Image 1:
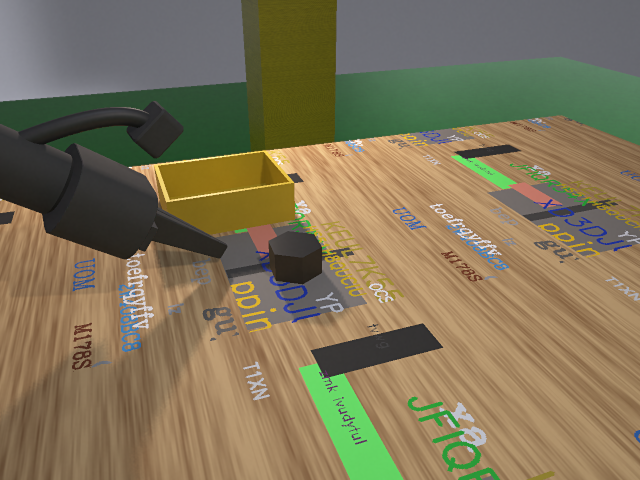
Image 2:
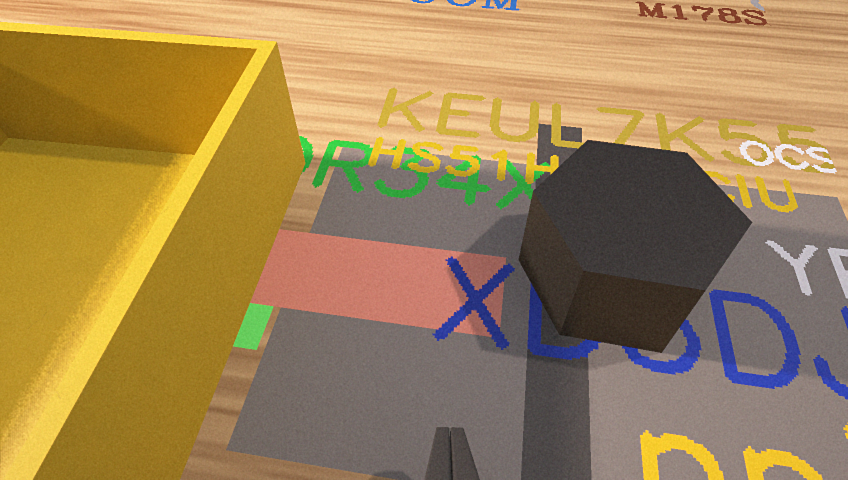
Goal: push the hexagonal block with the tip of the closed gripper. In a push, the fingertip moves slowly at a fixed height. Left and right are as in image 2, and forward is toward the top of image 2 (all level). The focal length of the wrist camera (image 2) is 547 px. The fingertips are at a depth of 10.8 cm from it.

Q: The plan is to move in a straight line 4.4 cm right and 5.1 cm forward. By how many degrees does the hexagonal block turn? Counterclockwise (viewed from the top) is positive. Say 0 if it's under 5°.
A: 0
